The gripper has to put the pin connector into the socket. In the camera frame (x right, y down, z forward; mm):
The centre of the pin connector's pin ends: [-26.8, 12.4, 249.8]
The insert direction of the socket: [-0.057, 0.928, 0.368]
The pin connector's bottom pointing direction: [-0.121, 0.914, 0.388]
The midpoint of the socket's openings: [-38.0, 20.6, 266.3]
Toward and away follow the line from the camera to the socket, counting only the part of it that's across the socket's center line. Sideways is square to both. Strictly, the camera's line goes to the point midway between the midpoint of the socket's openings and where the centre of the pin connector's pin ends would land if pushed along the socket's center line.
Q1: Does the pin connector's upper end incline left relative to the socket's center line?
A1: No
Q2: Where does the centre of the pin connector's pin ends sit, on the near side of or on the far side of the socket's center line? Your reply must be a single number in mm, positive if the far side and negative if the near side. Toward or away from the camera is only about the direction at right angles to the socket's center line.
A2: -13.4
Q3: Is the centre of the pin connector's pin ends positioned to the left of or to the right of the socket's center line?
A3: Right
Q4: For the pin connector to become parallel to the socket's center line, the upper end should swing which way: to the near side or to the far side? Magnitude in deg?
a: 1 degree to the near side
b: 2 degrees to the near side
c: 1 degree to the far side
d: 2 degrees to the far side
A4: d
